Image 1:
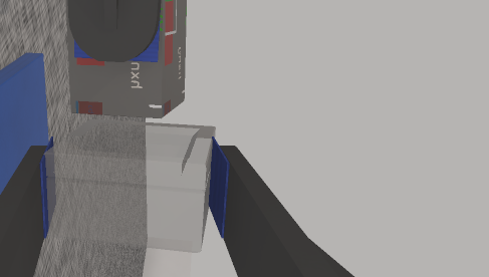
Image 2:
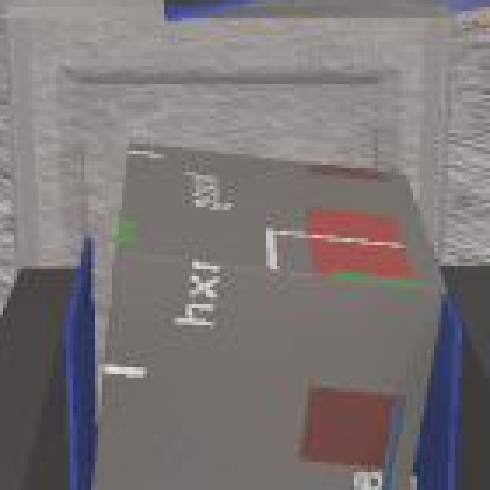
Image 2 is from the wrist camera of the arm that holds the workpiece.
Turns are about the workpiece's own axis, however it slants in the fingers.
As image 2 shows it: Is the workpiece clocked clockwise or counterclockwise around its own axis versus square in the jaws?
Clockwise
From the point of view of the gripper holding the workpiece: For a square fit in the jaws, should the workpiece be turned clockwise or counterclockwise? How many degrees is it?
7° counterclockwise
